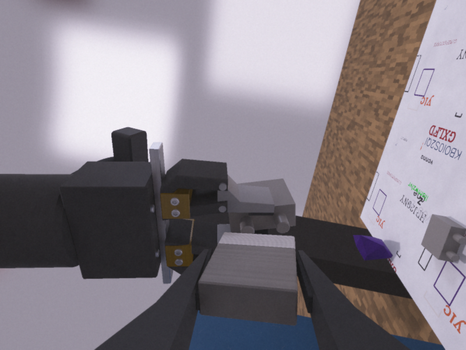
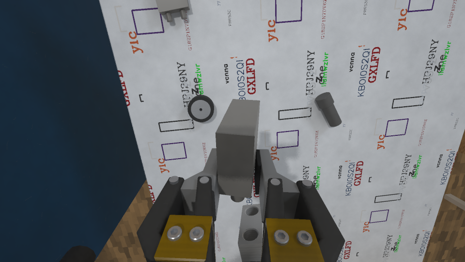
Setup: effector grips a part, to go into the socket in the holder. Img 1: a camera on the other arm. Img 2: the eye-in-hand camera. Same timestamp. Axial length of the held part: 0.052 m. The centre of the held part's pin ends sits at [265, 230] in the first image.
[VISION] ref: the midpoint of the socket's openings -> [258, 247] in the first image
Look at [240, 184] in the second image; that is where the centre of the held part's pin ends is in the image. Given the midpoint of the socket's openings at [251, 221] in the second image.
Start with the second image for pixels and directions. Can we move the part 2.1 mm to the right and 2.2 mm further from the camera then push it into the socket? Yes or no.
No. That move goes the wrong way. Swing the part's tail end 10° to the left and 16° further from the camera, pivoting on its leading end. Twist it 4° anticlockwise, as seen from its tail end. Shift the part 2.1 mm to the right and 2.2 mm nearer to the camera. Then guide it straight in.

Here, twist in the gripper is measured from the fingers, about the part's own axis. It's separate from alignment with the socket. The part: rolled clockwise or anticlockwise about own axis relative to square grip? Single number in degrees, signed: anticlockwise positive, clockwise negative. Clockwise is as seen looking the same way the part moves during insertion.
-7

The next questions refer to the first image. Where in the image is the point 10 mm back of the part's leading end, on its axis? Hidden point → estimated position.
[263, 221]

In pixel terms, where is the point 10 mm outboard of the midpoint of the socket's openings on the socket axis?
[260, 239]

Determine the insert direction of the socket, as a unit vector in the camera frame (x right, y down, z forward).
[-0.18, 0.22, -0.96]

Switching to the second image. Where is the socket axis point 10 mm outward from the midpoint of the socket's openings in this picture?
[248, 209]

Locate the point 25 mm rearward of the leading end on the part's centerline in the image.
[240, 154]

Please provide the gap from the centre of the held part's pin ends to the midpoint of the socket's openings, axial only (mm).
28.9

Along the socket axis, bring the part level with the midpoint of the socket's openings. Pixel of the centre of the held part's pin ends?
[247, 220]

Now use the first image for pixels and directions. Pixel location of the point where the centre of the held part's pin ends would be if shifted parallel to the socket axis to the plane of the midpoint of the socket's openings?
[261, 251]

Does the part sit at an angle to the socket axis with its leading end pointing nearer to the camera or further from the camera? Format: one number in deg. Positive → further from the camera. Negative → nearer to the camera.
11

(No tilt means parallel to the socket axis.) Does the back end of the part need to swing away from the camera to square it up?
Yes

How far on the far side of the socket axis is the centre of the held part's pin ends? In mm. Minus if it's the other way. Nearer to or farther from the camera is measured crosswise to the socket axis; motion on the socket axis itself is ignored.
2.1

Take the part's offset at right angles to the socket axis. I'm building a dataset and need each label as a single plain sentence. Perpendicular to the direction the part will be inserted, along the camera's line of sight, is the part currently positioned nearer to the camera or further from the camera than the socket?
It is positioned further from the camera.
